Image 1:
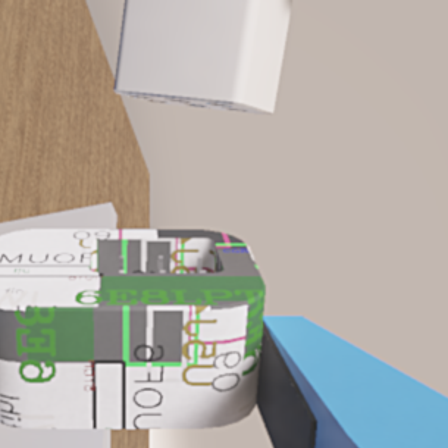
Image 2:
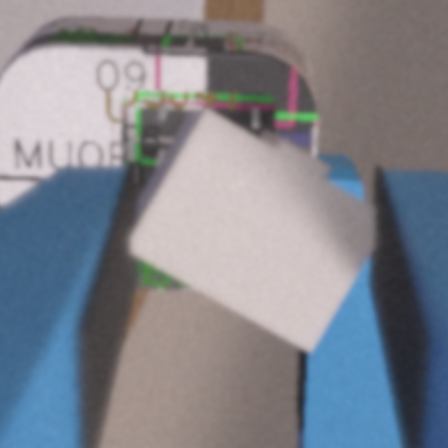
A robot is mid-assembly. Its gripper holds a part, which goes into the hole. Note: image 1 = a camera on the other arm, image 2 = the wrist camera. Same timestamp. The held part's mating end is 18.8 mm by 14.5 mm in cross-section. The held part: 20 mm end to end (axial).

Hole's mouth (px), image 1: [154, 254]
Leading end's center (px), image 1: [194, 103]
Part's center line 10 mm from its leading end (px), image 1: [205, 27]
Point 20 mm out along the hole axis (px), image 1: [157, 118]
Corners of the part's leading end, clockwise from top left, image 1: [109, 91], [240, 104], [275, 115], [155, 103]
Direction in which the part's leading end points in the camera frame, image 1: [-0.13, 0.96, 0.25]
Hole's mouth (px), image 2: [197, 149]
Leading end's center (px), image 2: [234, 205]
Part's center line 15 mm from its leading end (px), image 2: [252, 225]
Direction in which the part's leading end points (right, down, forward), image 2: [-0.12, -0.14, 0.98]
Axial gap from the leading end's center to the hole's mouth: 21.8 mm
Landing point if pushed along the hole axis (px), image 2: [237, 147]
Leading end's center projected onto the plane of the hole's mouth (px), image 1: [187, 253]
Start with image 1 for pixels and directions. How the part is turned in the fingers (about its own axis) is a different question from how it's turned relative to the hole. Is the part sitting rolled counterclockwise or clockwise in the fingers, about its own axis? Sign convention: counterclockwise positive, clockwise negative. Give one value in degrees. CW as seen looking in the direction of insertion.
-30
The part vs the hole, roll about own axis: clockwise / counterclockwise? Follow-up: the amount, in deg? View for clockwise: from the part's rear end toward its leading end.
29° clockwise
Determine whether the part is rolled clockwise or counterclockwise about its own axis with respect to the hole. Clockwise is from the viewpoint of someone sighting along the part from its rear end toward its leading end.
Clockwise
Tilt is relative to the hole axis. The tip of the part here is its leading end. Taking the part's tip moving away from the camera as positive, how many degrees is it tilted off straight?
-13°
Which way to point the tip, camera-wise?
Away from the camera.
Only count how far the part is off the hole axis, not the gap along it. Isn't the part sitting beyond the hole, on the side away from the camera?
Yes
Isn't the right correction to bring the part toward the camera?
Yes
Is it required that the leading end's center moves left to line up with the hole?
Yes
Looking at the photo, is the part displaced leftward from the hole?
No
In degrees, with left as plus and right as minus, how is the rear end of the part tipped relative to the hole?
-7°
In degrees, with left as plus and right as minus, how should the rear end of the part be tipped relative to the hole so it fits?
+7°
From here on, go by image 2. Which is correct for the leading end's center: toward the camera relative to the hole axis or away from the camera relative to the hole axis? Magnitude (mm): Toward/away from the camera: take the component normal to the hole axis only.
0.8 mm toward
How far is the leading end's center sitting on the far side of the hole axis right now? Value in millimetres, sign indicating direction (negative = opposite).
-0.8
